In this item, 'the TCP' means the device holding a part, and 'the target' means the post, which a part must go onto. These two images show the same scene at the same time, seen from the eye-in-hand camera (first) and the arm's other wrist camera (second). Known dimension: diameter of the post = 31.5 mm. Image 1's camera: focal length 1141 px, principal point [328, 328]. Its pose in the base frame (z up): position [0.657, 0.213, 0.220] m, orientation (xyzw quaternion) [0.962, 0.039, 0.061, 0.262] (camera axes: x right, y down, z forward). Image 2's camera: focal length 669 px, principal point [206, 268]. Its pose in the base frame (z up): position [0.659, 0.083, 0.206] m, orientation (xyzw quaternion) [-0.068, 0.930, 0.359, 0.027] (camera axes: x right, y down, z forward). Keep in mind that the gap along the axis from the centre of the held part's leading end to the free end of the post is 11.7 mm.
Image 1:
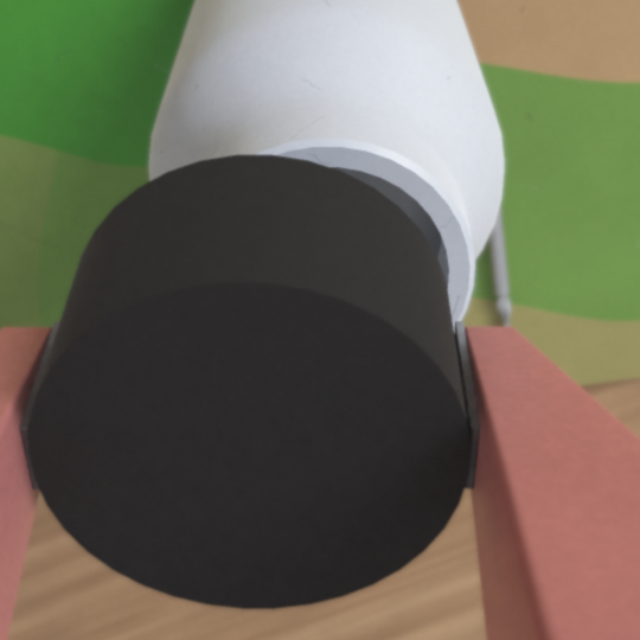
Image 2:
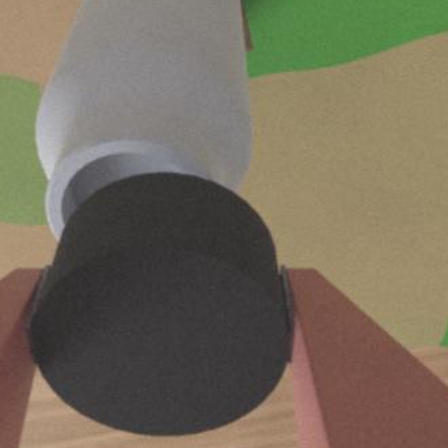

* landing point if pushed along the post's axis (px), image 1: [267, 261]
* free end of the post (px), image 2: [134, 216]

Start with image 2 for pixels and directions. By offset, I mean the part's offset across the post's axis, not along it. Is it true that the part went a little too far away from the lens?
Yes

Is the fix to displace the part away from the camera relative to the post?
No
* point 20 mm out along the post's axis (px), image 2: [123, 292]
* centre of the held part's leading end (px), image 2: [167, 268]
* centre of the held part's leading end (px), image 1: [262, 320]
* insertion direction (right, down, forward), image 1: [0.00, -0.53, 0.85]
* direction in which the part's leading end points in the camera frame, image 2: [0.00, -0.59, 0.81]

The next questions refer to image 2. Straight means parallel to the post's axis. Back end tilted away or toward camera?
toward

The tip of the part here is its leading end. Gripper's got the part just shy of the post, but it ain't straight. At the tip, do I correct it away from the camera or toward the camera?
Toward
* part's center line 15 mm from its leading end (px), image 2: [162, 328]
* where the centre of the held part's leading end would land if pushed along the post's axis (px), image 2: [170, 225]
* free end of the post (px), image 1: [327, 279]

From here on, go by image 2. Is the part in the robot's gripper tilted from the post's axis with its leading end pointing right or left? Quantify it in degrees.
0°
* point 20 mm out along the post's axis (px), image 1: [327, 387]

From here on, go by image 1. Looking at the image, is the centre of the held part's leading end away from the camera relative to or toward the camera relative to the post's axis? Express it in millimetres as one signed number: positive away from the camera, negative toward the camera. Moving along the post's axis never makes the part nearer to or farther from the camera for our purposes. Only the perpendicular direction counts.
-1.8
